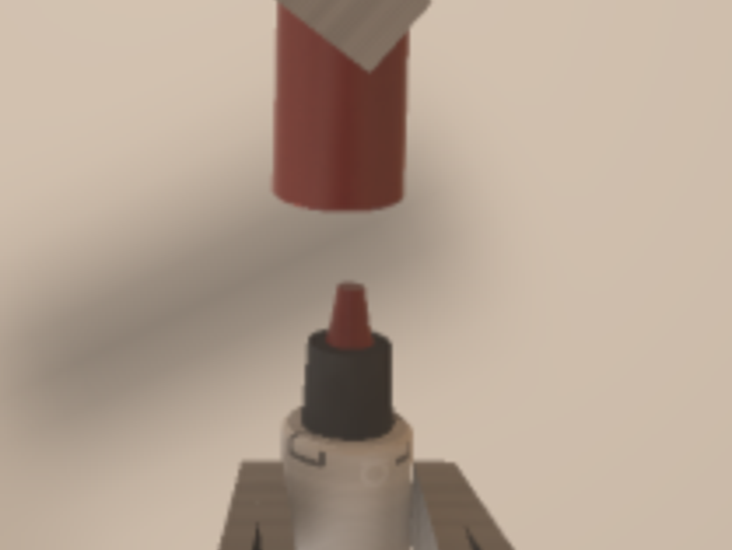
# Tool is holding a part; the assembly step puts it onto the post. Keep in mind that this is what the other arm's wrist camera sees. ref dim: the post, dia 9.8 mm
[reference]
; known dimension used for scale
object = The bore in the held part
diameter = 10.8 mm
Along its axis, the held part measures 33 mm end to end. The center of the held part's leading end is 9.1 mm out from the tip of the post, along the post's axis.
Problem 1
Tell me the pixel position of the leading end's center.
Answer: (337, 195)
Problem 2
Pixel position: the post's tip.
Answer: (351, 286)
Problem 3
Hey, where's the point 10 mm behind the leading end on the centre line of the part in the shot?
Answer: (340, 102)
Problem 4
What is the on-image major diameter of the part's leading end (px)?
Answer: 132 px
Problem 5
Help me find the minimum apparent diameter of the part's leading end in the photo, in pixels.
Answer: 34 px
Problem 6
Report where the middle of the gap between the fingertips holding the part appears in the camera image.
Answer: (387, 19)
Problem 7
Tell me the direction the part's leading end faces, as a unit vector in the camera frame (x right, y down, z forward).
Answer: [-0.02, 1.00, 0.10]
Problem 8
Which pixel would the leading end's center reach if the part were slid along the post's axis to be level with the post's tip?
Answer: (335, 279)
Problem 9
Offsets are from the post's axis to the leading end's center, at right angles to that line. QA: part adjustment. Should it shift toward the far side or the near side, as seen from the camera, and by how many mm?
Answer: Near side, 2 mm
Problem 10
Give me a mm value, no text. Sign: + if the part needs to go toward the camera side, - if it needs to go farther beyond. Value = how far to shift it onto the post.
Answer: 2
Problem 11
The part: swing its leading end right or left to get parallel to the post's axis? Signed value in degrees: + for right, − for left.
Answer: 0
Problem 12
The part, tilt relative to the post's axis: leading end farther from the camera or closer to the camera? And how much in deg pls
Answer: 0°
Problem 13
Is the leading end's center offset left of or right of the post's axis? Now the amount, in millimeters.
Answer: Left, 2 mm
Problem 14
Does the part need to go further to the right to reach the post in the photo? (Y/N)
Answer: Y
